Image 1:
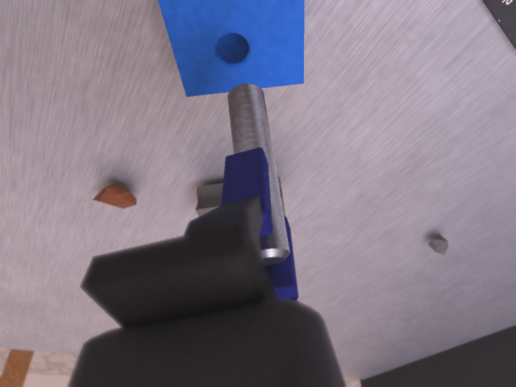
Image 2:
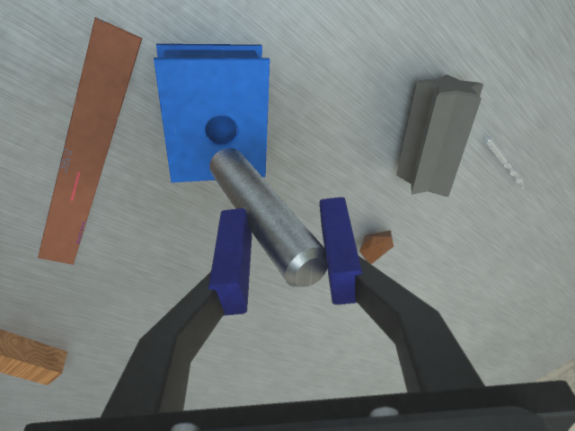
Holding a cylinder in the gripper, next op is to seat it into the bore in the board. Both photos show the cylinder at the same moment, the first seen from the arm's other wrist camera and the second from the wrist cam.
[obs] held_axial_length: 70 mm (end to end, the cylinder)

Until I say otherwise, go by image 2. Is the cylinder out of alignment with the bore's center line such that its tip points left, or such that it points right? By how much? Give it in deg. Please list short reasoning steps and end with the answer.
Tip at (225, 162)
50 mm back along its center line: (280, 232)
If it were straight, that would be at (239, 244)
The difference has a component of 42.4 px right
At about 3.21 px/mm, that's 42.4 / 3.21 = 13.2 mm
Its tail end leans asin(13.2 / 50) = 15° that way, so its tip points left
Answer: 15 degrees left
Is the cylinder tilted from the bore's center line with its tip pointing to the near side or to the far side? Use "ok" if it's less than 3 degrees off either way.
ok
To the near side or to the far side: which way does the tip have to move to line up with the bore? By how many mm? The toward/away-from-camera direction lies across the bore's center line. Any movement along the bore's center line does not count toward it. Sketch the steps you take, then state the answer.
Image 2: tip at (225, 162), bore at (221, 131)
Image 1: tip at (245, 93), bore at (233, 50)
Let g be the gap along the axis, d the offset away from image 2's camera, and s the offset to the right in image 2
s ≈ -0.7 mm
In image 2 it looks 12.4 mm out along the axis: 0.44 g + 0.9 d = 12.4
In image 1 it looks 4.4 mm across the axis (right is positive): -0.97 d + 0.24 s = 4.4
Solving: g = 37.8 mm, d = -4.7 mm
Answer: 4.7 mm to the far side
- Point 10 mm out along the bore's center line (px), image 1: (233, 61)
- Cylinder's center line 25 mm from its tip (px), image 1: (252, 145)
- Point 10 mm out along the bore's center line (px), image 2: (223, 141)
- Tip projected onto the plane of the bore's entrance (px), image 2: (218, 122)
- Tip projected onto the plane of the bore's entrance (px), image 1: (242, 46)
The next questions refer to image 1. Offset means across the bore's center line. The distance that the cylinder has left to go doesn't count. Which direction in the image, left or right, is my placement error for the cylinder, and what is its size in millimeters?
Right, 4.5 mm
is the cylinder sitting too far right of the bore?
yes
